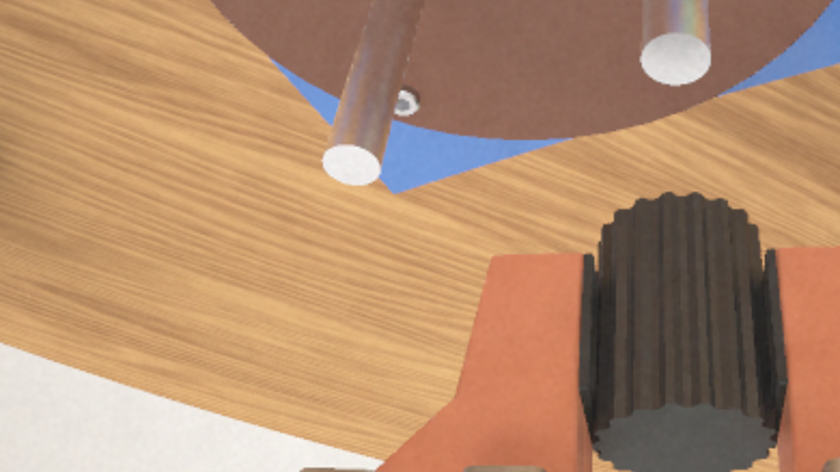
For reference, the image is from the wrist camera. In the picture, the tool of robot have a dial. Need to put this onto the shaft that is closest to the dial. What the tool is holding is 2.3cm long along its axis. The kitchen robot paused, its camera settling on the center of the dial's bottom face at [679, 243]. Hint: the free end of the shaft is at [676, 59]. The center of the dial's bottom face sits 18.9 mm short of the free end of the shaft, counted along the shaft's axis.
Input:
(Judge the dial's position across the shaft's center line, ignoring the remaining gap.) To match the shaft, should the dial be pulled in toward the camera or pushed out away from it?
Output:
Pulled in
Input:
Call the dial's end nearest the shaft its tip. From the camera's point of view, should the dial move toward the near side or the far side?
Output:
Toward the near side.
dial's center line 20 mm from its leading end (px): [684, 415]
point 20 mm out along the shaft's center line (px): [679, 197]
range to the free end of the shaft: 10.4 cm
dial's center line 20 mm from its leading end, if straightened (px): [684, 415]
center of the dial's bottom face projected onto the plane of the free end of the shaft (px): [676, 115]
